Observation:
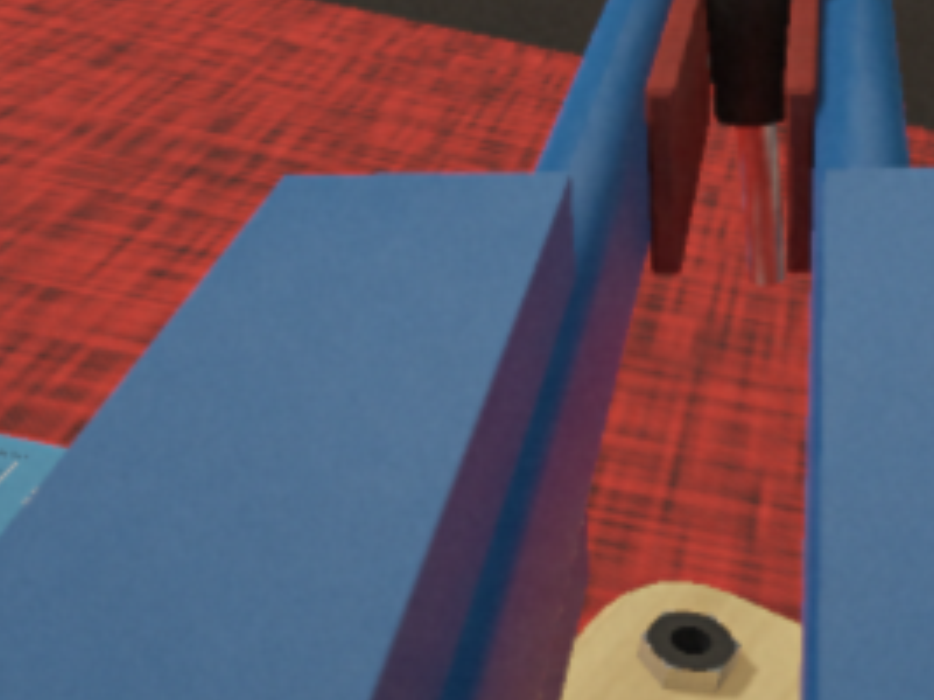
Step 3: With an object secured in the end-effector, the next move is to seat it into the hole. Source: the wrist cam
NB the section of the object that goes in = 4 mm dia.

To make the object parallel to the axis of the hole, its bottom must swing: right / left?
Left
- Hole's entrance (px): (691, 640)
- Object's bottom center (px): (767, 282)
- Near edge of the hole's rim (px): (688, 654)
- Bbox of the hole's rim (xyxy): [670, 626, 712, 655]
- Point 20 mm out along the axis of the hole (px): (728, 472)
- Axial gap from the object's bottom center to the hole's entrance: 41.1 mm
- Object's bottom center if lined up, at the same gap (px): (768, 284)
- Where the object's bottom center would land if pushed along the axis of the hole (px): (690, 637)
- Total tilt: 15°
